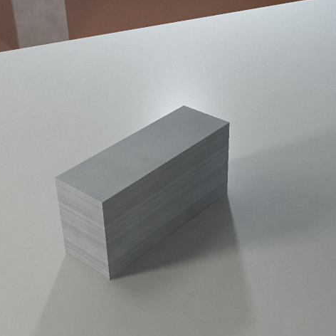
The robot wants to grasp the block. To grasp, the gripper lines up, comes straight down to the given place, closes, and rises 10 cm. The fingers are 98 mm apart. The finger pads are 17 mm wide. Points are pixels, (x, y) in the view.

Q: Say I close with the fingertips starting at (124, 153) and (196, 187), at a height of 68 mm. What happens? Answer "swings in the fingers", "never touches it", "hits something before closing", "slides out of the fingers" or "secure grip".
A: secure grip
